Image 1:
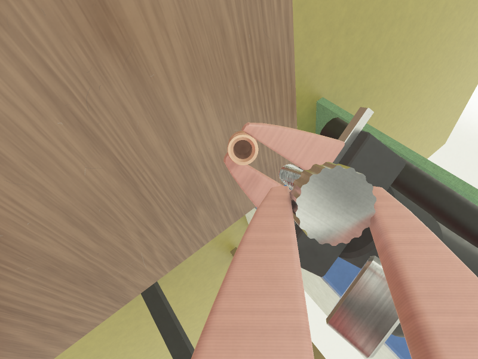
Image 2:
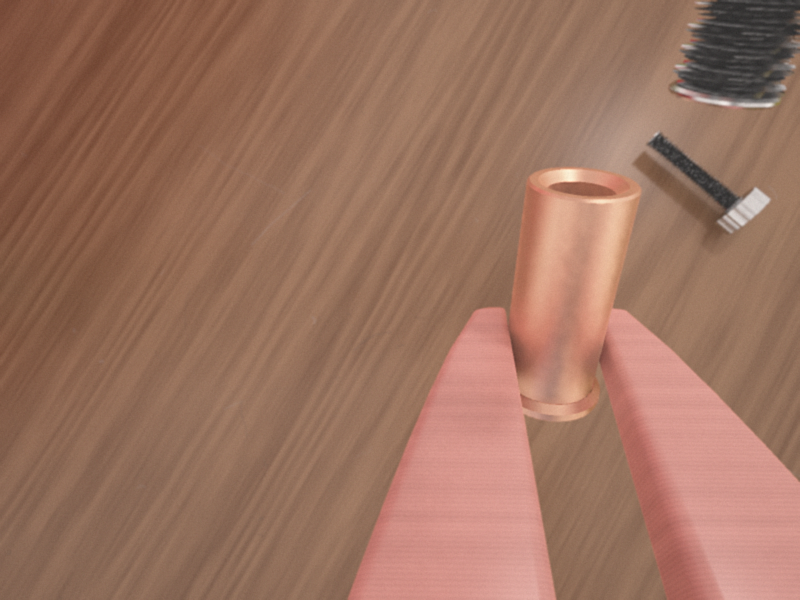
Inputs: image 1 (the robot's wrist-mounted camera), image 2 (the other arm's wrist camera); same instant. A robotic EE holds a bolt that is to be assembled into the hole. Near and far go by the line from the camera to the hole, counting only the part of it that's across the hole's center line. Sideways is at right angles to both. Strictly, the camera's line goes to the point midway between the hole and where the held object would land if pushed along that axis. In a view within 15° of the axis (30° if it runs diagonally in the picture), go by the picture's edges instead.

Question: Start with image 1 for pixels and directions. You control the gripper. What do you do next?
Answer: Tilt the bolt's rear end 4 deg left, pivoting on its tip. Move the bolt 22.4 mm left and 10.7 mm up in the image. Then push it straight in.
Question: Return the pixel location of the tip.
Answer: (288, 173)
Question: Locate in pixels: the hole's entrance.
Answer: (242, 149)
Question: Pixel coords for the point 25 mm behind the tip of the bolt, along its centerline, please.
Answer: (301, 183)
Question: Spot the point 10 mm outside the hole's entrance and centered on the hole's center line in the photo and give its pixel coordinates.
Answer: (242, 151)
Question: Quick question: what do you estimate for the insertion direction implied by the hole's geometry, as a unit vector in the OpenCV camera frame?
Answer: [0.01, -0.16, 0.99]
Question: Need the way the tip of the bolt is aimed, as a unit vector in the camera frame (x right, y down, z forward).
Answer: [-0.06, -0.17, 0.98]
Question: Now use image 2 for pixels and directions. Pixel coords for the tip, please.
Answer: (721, 97)
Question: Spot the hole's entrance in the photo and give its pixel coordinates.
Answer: (583, 181)
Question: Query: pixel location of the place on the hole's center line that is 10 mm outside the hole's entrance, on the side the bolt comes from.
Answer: (595, 114)
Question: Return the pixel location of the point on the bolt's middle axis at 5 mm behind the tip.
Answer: (742, 39)
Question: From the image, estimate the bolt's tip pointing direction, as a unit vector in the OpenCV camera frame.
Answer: [-0.03, 0.82, 0.57]
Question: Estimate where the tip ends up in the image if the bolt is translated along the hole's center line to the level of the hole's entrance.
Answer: (674, 250)
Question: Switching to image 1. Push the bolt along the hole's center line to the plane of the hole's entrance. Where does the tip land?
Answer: (283, 169)
